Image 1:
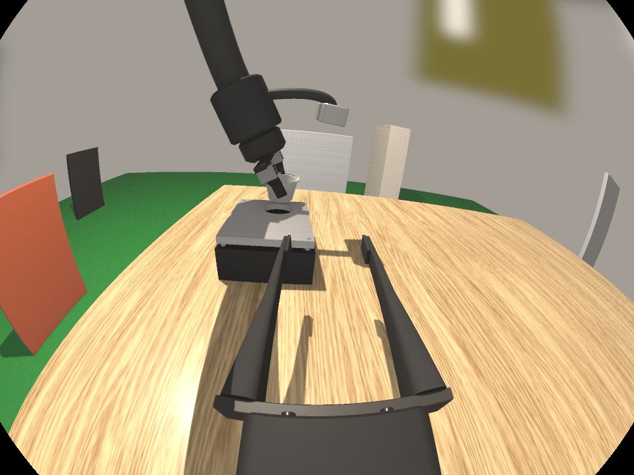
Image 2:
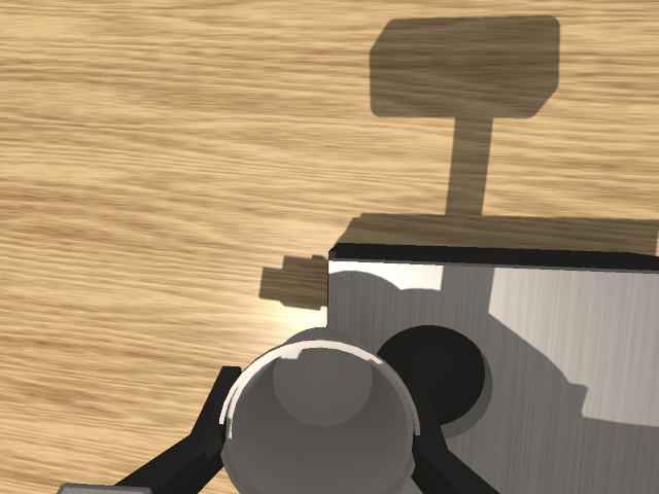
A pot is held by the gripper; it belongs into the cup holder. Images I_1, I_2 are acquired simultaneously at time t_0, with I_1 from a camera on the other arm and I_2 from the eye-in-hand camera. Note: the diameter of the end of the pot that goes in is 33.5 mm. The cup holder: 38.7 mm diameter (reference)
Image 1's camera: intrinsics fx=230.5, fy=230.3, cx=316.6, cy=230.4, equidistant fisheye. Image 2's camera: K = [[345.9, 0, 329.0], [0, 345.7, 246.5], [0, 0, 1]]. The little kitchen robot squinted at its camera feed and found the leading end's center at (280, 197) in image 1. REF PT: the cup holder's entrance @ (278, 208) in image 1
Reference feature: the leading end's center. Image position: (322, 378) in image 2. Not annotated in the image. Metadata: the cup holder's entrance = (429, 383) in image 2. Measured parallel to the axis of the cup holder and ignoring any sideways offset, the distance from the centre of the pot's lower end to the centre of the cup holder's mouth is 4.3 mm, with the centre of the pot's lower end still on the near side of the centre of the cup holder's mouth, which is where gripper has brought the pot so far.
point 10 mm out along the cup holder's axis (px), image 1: (278, 201)
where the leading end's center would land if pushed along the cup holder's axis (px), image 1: (280, 200)
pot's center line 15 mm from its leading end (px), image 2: (321, 403)
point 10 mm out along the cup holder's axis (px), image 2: (435, 400)
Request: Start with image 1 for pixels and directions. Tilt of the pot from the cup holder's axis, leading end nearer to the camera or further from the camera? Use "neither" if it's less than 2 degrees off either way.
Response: further
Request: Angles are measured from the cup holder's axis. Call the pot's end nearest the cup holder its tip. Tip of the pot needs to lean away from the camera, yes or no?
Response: No
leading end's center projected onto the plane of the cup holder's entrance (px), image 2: (324, 371)
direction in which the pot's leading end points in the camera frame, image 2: [0.01, -0.09, 1.00]
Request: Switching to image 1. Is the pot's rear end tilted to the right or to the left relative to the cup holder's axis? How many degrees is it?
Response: 0 degrees
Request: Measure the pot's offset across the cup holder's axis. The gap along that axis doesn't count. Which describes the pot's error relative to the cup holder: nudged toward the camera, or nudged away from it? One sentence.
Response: It's nudged away from the camera.
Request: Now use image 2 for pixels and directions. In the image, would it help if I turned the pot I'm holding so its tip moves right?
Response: Yes
